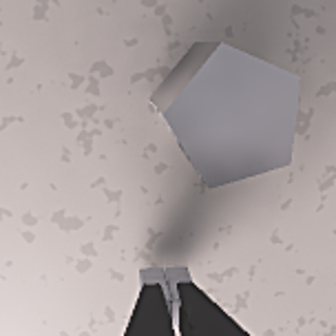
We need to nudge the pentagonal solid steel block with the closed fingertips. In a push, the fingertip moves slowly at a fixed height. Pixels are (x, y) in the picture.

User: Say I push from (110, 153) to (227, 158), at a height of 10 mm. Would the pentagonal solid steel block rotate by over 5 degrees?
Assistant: Yes
